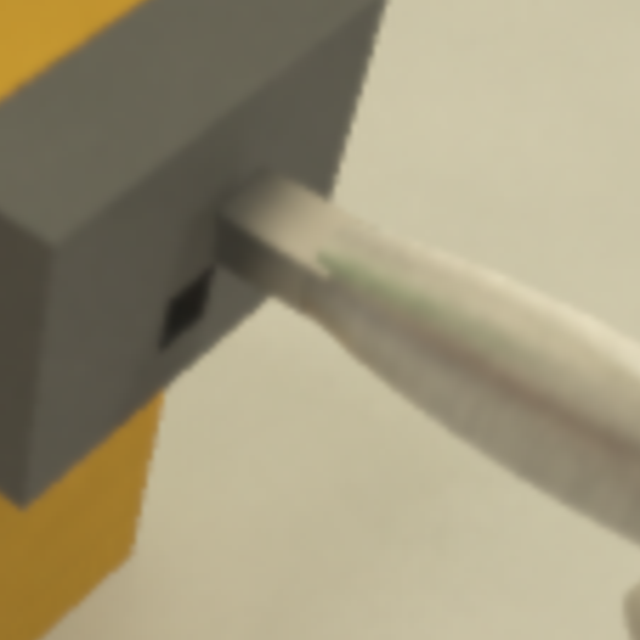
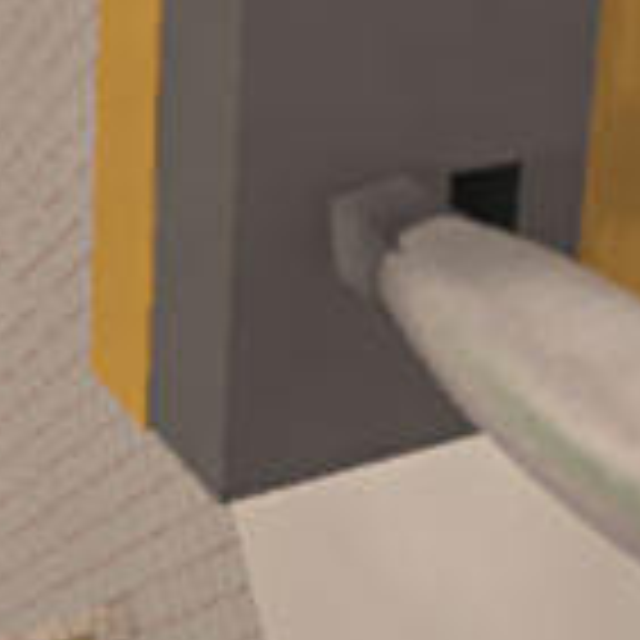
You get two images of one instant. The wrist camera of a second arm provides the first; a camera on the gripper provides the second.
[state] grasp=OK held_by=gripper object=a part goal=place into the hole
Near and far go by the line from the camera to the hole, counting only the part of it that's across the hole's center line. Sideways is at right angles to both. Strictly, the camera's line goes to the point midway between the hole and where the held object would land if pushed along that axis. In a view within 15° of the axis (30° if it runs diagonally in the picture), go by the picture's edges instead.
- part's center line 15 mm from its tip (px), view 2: [496, 318]
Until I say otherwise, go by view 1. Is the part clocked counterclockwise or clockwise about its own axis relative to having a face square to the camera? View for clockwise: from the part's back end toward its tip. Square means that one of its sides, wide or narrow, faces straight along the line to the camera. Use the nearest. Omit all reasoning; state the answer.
clockwise
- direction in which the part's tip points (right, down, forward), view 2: [-0.60, -0.26, 0.76]
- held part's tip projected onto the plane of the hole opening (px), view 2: [356, 212]
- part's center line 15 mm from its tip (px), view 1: [423, 322]
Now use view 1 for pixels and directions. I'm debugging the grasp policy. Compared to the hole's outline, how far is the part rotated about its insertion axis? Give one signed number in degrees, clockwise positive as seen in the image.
-9°
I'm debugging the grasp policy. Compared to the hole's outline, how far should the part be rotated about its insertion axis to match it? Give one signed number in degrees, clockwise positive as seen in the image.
9°
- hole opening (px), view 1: [186, 309]
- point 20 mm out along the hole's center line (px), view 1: [417, 456]
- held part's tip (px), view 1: [236, 213]
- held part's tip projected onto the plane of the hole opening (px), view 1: [217, 201]
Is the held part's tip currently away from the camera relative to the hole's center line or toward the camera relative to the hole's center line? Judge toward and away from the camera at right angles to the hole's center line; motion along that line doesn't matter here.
toward
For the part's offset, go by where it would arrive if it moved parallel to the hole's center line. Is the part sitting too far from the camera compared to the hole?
No
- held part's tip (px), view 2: [368, 222]
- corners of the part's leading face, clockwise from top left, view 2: [327, 197], [401, 172], [408, 245], [335, 271]
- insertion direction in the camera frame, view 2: [-0.61, -0.26, 0.75]
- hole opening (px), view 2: [483, 206]
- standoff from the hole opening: 0.2 cm
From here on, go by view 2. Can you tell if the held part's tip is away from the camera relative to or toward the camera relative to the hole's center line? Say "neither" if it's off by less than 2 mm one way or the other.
toward
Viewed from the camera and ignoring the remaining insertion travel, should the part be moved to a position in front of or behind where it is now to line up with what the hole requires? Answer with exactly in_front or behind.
behind
